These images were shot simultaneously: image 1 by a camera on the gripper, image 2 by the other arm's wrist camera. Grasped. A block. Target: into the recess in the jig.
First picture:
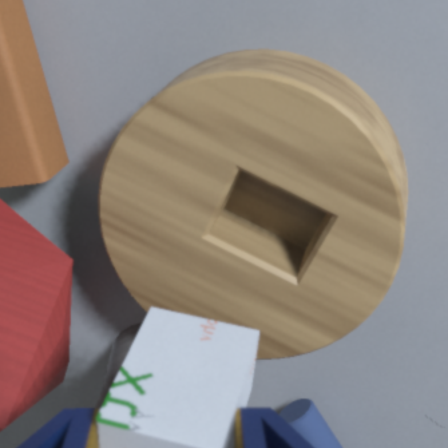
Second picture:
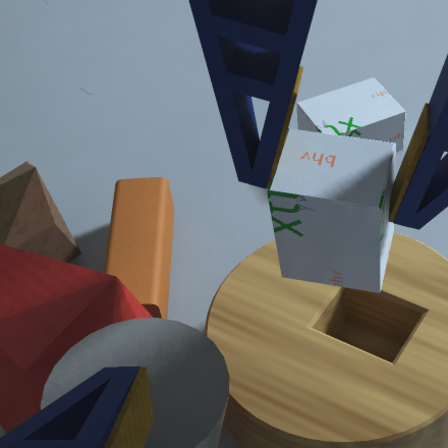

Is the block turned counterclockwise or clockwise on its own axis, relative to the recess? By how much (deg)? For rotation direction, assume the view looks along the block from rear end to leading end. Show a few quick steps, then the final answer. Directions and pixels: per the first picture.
Across its leading end, its midline runs from [151, 335] to [255, 359]
Matched to the recess, that would run from [153, 324] to [252, 370]
So it's rolled about 17° counterclockwise
=> counterclockwise, 17°

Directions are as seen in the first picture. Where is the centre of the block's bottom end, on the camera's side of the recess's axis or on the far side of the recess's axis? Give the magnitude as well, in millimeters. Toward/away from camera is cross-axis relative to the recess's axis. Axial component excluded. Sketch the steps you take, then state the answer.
The first picture: leading end at [203, 347], recess at [267, 227]
The second picture: leading end at [338, 255], recess at [367, 318]
Let g be the gap along the axis, d the offset away from the first picture's camera, and s the offset to the right in the first picture
s ≈ -1.4 mm
In the first picture it looks 21.3 mm out along the axis: 0.45 g + 0.89 d + 0.01 s = 21.3
In the second picture it looks 10.9 mm out along the axis: 0.62 g - 0.71 d - 0.32 s = 10.9
Solving: g = 28.0 mm, d = 9.8 mm
=> far side, 9.8 mm

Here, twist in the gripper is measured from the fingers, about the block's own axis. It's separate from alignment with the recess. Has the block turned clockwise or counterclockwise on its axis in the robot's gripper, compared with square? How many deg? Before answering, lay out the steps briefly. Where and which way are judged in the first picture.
Across its leading end, its midline runs from [151, 335] to [255, 359]
Square in the fingers, that would run from [151, 338] to [256, 357]
So it's rolled about 3° clockwise
=> clockwise, 3°

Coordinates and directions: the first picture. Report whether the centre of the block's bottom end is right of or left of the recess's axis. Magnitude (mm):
left, 1.4 mm

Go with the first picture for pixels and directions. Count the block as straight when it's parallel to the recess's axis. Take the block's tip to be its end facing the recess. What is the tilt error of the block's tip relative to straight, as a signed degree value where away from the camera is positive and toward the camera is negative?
-9°

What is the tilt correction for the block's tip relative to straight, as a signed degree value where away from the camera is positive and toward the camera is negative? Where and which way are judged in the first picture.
+9°
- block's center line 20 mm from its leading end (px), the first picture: [165, 442]
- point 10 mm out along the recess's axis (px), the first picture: [256, 251]
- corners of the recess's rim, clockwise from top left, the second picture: [345, 279], [423, 311], [392, 360], [311, 325]
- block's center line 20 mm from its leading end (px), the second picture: [333, 183]
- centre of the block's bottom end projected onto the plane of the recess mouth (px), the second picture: [340, 350]
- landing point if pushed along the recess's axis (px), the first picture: [240, 267]

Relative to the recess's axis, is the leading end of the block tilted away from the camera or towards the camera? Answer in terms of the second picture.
away

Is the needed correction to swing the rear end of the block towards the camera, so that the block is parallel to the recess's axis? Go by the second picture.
no
